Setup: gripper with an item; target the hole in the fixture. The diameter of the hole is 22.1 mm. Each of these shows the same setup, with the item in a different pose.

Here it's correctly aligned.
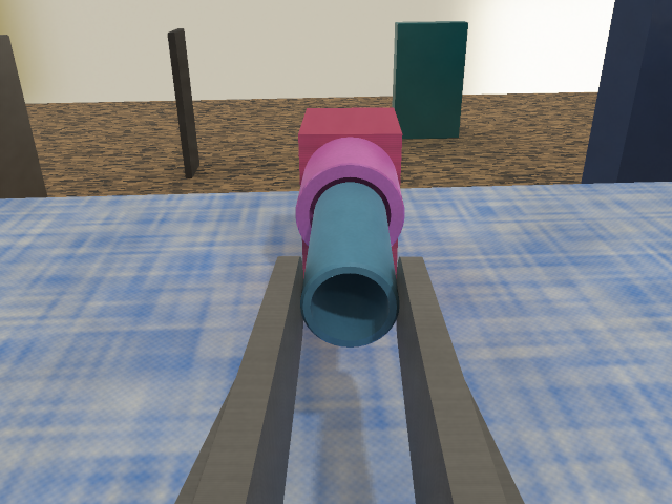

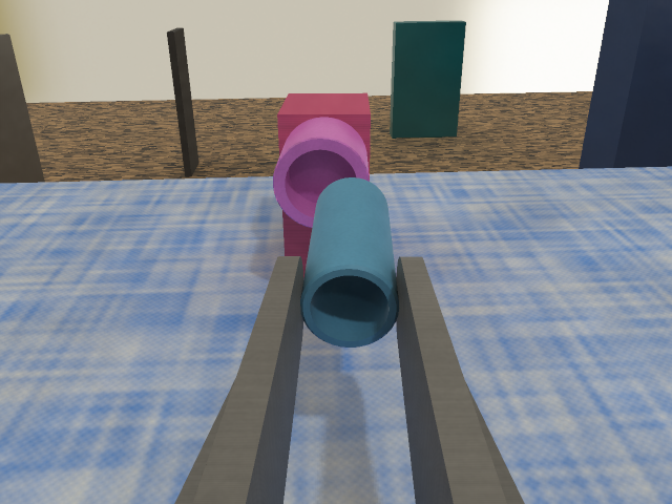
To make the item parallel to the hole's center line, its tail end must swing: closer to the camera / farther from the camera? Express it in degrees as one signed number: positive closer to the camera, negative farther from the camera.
+2
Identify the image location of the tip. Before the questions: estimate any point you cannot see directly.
(351, 211)
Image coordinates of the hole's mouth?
(321, 185)
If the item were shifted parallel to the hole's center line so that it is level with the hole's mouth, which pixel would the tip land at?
(351, 184)

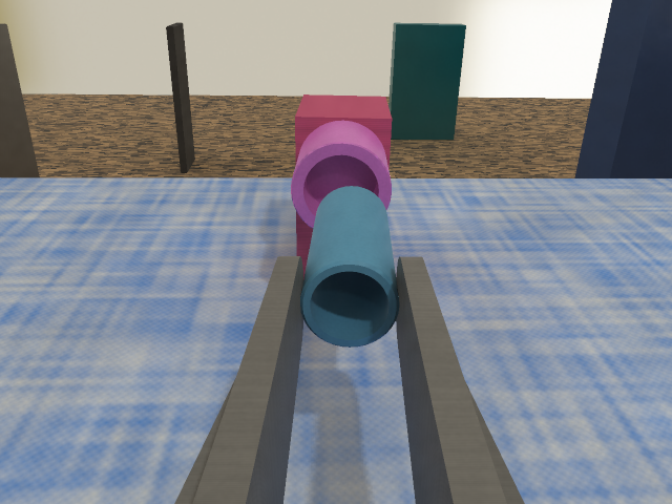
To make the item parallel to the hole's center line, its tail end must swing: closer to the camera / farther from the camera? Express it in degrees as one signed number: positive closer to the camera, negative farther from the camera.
-2
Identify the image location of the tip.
(351, 220)
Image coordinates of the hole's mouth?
(341, 191)
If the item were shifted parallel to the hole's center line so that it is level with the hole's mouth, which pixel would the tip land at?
(351, 200)

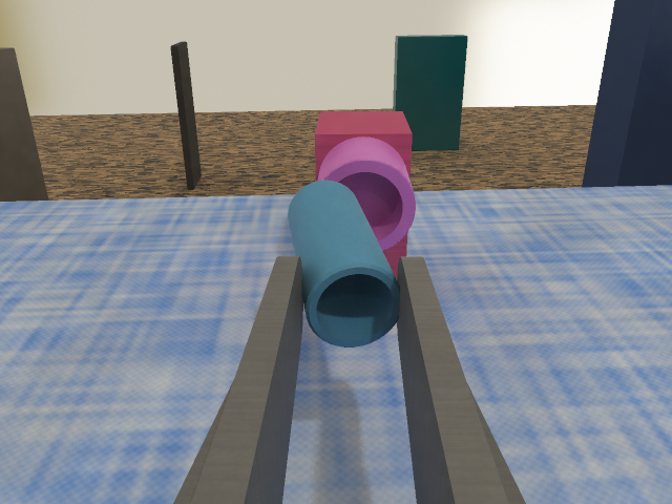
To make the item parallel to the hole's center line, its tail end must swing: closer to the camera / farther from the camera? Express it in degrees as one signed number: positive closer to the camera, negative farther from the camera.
+2
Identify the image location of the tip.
(324, 214)
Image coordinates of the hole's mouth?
(364, 208)
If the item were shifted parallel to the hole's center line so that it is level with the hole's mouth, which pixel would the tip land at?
(325, 199)

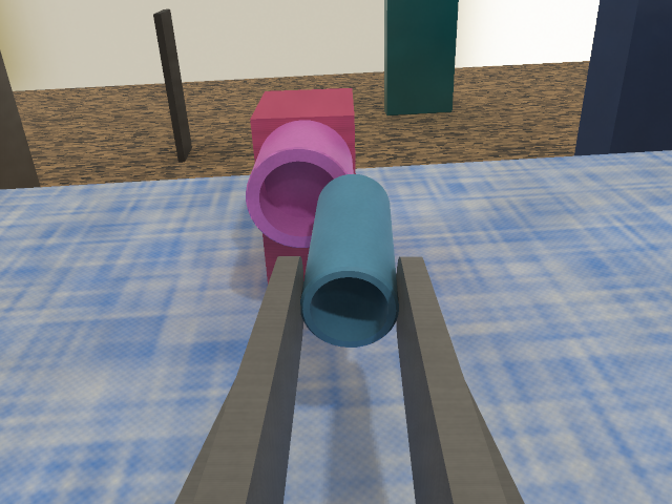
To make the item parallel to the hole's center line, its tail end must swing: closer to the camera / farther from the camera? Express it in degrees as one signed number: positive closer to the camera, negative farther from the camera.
+2
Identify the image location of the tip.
(353, 208)
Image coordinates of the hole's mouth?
(299, 200)
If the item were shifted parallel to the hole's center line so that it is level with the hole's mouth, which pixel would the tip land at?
(353, 204)
